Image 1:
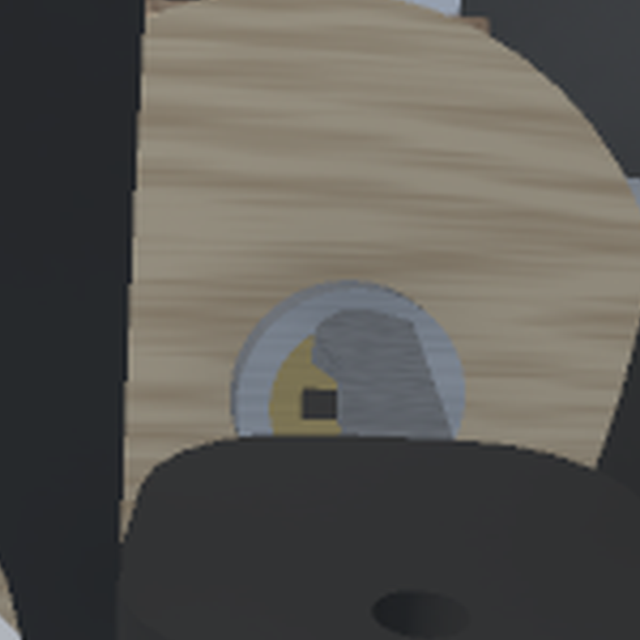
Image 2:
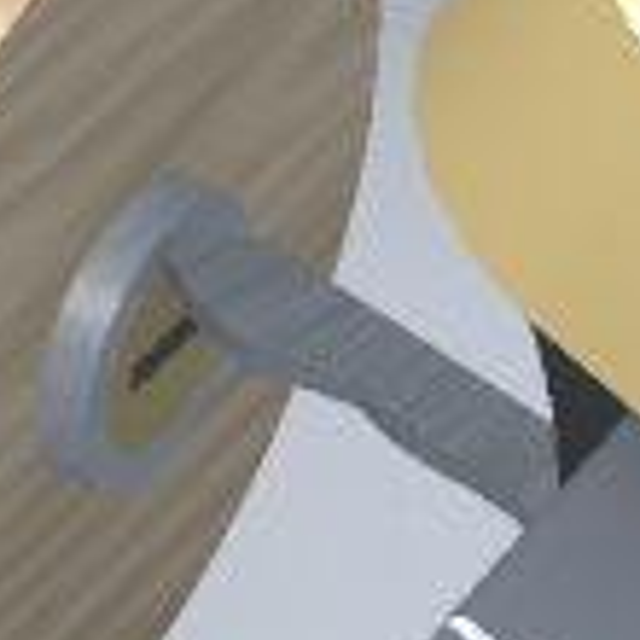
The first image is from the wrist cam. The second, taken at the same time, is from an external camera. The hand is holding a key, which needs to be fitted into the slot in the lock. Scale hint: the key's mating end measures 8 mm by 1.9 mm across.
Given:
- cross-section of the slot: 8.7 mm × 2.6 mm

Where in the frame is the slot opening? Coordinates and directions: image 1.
[353, 404]
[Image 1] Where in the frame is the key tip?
[358, 321]
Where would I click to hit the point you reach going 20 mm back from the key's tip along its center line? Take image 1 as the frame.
[374, 400]
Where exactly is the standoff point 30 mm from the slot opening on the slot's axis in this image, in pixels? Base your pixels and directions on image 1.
[468, 555]
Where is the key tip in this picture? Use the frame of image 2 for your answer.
[180, 255]
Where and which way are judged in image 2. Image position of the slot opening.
[168, 345]
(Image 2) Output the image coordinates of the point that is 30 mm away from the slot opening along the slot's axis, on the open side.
[608, 536]
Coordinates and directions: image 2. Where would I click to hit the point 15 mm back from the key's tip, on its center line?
[371, 379]
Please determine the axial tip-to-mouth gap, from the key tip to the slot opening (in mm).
0.4 mm
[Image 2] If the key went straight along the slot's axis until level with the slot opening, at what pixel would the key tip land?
[174, 253]
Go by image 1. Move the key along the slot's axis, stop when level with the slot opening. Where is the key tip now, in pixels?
[357, 319]
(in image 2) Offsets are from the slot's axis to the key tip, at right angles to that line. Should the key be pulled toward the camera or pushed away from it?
pushed
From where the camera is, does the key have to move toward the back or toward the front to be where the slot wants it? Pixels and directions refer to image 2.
back
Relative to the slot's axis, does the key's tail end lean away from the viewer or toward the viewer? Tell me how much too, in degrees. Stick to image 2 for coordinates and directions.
Toward, 7°
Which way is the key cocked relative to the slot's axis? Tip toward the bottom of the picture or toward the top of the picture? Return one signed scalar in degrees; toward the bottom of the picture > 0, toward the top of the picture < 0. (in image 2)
-9
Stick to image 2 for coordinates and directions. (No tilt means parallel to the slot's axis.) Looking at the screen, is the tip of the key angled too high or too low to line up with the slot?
Too high
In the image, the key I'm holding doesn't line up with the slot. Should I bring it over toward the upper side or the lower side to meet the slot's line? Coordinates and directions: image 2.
lower
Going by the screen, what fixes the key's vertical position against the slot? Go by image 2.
Bring it lower
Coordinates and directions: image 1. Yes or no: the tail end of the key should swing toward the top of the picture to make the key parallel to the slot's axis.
Yes
